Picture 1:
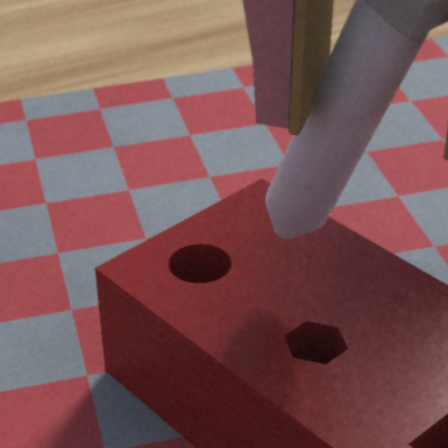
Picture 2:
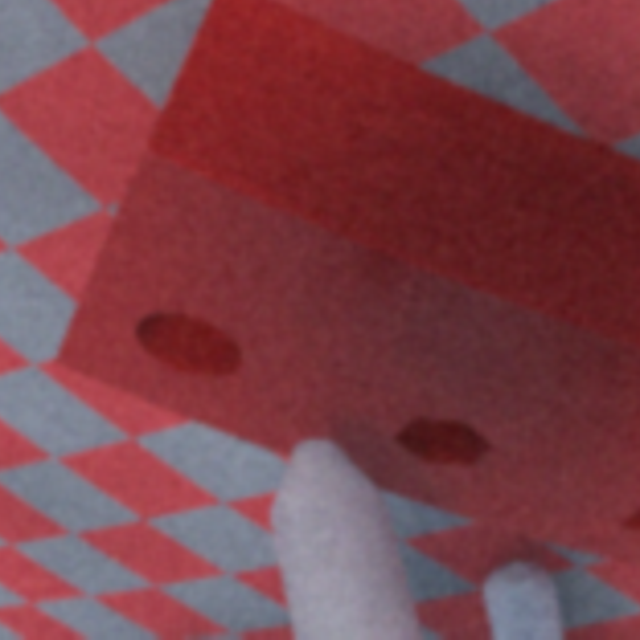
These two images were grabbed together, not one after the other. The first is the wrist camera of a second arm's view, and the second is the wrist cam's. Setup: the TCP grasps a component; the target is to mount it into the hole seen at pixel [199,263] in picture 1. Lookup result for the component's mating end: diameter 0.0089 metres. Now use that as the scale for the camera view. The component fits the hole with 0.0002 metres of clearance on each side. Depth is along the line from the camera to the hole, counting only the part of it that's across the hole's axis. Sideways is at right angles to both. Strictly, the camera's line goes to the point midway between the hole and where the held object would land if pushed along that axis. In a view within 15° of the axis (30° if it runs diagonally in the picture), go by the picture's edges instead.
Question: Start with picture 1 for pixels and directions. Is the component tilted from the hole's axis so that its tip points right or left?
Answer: Left
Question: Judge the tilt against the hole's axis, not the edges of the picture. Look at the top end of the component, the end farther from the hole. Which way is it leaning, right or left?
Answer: Right
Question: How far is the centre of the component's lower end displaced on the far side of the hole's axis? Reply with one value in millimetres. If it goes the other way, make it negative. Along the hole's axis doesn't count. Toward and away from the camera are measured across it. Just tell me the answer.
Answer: -3.6
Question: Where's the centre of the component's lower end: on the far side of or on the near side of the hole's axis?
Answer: Near side
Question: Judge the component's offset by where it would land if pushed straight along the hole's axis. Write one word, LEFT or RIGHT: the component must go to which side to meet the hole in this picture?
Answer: LEFT
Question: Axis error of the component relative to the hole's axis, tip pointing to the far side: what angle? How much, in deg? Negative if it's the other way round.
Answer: 16
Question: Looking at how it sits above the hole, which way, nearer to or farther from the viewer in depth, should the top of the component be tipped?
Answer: Away from the viewer
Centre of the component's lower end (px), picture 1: (285, 229)
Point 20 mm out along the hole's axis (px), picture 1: (196, 148)
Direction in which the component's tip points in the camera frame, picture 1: [-0.20, 0.61, 0.77]
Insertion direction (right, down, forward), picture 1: [0.05, 0.82, 0.57]
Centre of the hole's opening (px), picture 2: (188, 345)
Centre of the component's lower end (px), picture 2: (314, 448)
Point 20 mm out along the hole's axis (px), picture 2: (125, 544)
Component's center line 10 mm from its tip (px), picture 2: (340, 563)
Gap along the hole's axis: 8.9 mm
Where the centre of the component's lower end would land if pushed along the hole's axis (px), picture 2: (334, 360)
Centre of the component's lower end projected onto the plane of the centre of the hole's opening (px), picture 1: (283, 279)
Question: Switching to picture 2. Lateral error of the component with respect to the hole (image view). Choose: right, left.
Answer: Right
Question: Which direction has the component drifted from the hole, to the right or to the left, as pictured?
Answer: It has drifted to the right.
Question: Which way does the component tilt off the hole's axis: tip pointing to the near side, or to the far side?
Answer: Near side
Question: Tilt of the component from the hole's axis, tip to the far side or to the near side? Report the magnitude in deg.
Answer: 3° to the near side
